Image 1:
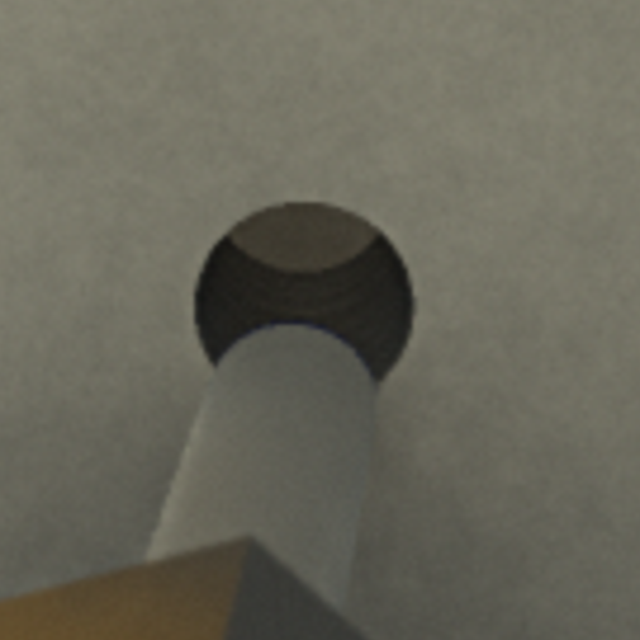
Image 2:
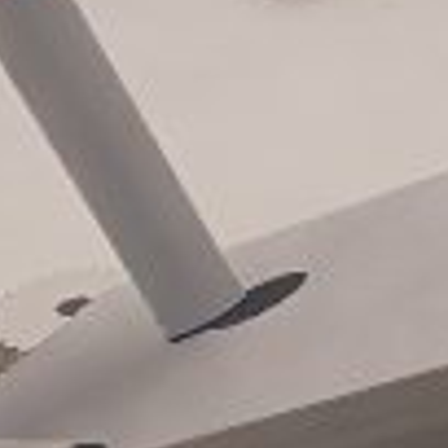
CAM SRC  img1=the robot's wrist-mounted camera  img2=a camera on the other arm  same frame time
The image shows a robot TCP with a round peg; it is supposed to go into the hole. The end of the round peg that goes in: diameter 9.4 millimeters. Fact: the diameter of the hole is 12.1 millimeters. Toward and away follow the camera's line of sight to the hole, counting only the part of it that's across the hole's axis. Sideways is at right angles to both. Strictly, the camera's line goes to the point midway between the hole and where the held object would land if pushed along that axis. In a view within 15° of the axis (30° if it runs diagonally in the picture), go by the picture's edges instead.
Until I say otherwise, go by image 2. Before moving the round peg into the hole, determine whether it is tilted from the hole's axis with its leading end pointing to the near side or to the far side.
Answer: Near side

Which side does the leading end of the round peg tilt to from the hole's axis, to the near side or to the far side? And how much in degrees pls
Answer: Near side, 4°

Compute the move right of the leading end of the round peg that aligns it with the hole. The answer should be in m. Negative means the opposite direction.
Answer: 0.0053

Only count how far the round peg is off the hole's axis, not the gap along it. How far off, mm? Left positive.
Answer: 5.3 mm

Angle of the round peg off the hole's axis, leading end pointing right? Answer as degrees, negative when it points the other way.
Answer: 0
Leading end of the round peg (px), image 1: (292, 402)
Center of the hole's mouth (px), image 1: (303, 308)
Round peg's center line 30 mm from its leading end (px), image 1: (241, 595)
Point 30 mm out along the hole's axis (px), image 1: (305, 484)
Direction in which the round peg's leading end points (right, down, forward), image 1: [0.08, -0.32, 0.94]
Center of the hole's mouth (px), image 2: (256, 300)
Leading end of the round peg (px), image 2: (209, 320)
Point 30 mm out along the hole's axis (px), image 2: (111, 44)
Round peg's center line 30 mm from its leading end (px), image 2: (57, 64)
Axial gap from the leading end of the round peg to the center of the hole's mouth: 0.0005 m
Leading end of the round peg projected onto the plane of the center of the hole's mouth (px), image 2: (211, 324)
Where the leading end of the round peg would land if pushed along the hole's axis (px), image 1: (292, 399)
